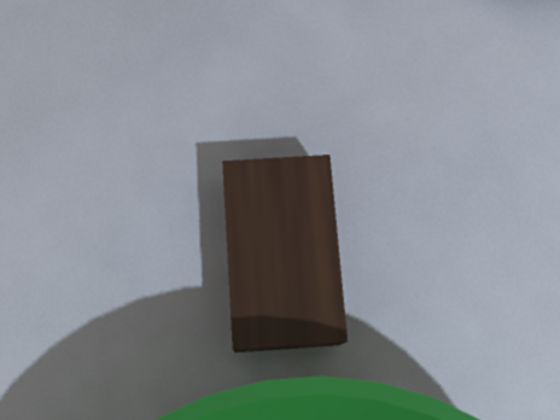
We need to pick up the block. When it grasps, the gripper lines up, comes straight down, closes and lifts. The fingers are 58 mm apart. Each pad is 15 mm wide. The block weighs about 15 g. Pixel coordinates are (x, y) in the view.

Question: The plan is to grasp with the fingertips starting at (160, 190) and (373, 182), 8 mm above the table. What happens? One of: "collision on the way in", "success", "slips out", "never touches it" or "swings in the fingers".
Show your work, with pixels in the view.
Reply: Way in: clear.
The fingers overlap it by 11 mm from their tips.
Width at the pads: 28 mm
Once gripped, the pads press on it head-on.
Weight: about 15 g
Center of mass: (281, 255), 20 mm horizontally from the middle of where it's gripped
The pads can hold that.
Answer: success
